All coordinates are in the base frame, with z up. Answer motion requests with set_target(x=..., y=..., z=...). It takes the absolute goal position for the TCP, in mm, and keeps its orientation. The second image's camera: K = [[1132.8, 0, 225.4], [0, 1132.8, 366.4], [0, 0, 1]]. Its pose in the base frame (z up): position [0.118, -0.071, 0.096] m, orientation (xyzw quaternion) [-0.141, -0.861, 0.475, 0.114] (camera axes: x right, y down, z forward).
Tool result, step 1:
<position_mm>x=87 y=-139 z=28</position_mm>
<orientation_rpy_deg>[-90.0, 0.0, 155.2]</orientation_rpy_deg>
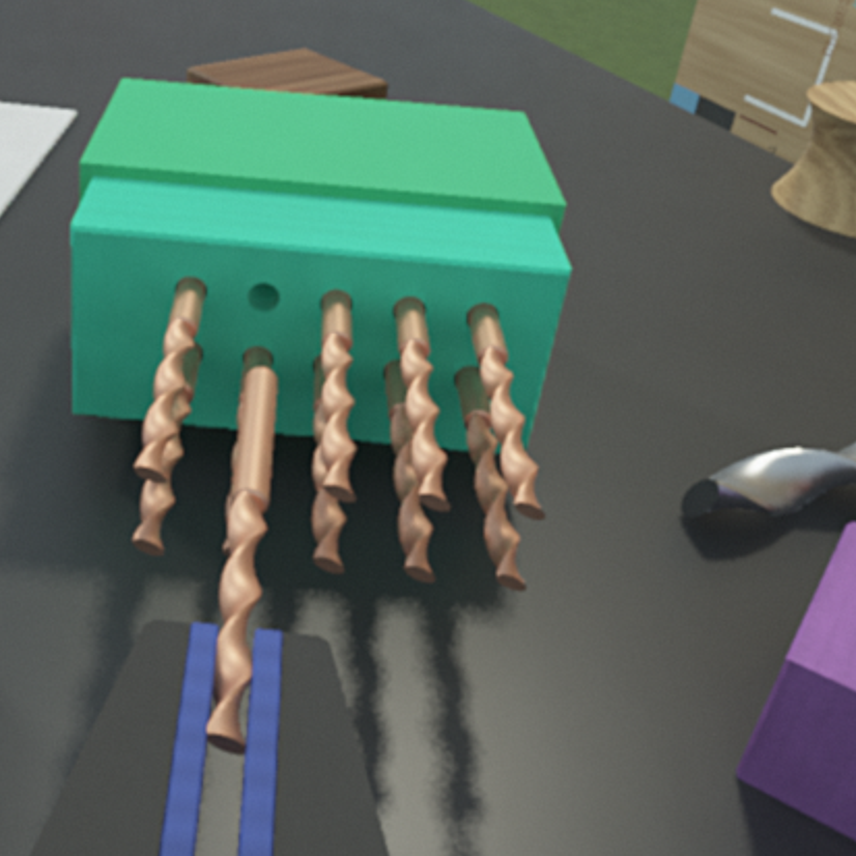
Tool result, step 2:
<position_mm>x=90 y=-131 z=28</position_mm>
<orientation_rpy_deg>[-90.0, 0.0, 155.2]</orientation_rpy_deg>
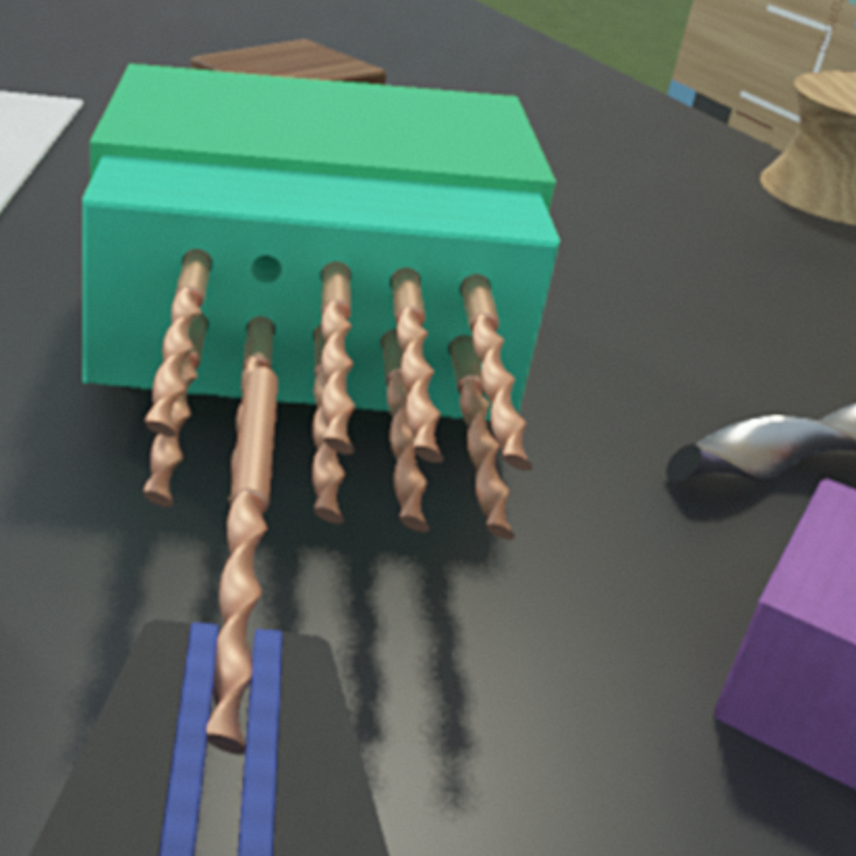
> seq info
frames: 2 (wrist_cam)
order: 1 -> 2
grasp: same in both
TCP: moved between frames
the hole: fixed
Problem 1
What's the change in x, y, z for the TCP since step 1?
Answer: x=3 y=8 z=0
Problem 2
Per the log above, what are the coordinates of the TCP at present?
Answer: x=90 y=-131 z=28
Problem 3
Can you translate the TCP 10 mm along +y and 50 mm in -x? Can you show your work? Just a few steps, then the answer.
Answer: Now at x=90 y=-131 z=28
Move by x=-50 y=10 z=0
x: 90 - 50 = 40
y: -131 + 10 = -121
z: 28 + 0 = 28
Final answer: set_target(x=40, y=-121, z=28)
